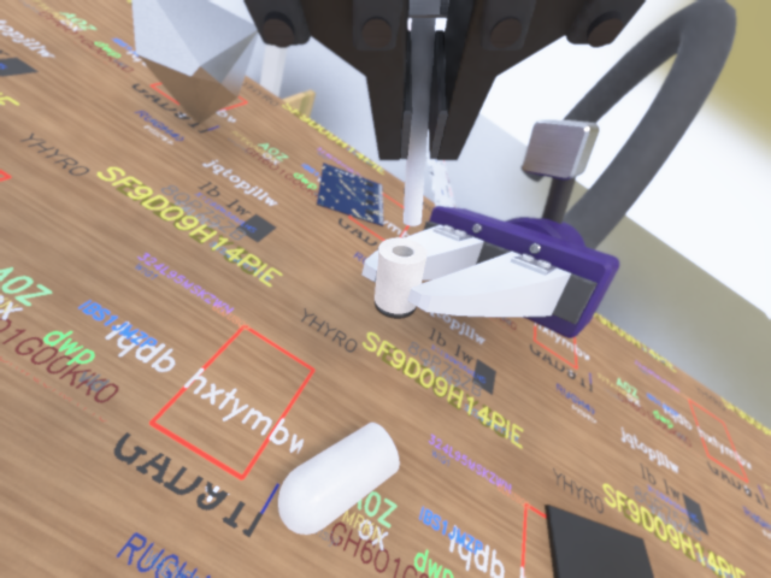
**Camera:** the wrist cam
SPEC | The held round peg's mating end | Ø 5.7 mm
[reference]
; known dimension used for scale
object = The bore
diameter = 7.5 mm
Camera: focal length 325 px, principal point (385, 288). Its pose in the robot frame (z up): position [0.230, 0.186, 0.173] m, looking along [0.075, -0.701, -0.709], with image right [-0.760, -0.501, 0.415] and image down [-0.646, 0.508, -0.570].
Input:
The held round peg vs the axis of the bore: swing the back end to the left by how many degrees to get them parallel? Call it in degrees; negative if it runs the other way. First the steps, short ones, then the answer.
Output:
Tip at (412, 221)
50 mm back along its center line: (423, 24)
If it were straight, that would be at (442, 25)
The difference has a component of 18.5 px to the left
At about 4.35 px/mm, that's 18.5 / 4.35 = 4.3 mm
Its back end leans asin(4.3 / 50) = 5° that way, so its tip points to the right
Final answer: -5
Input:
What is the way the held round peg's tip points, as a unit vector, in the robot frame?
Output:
[-0.45, -0.05, -0.89]
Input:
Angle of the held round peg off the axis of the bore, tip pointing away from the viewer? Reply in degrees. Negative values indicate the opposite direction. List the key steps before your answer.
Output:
If it were straight, the held round peg would be seen about 64° from end-on
It's seen about 63° from end-on
Its back end leans 64 - 63 = 1° toward the viewer, so its tip points away from the viewer
Final answer: 1
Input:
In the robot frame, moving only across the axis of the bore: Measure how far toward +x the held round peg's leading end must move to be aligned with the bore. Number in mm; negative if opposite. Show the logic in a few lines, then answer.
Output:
Move to the right ≈ -1.7 mm, along [-0.85, -0.39, 0.36]
Move away from the viewer ≈ -2.8 mm, along [0.36, -0.92, -0.15]
x: -1.7 × -0.85 + -2.8 × 0.36 = 0.4 mm
Final answer: 0.4
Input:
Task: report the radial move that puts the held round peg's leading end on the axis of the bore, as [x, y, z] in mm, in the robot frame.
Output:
[0.4, 3.2, -0.2]
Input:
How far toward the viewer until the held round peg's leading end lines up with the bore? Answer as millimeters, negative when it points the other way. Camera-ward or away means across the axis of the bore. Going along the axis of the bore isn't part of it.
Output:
2.8
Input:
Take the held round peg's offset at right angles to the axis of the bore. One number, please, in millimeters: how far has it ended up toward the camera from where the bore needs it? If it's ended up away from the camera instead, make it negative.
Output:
-2.8 mm
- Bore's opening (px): (402, 250)
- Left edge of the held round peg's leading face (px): (403, 221)
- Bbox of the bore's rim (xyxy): [391, 244, 413, 256]
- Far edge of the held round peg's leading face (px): (412, 217)
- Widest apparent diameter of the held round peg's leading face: 17 px
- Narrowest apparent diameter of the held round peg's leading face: 8 px
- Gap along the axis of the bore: 9.6 mm
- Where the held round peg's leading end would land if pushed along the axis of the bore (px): (408, 246)
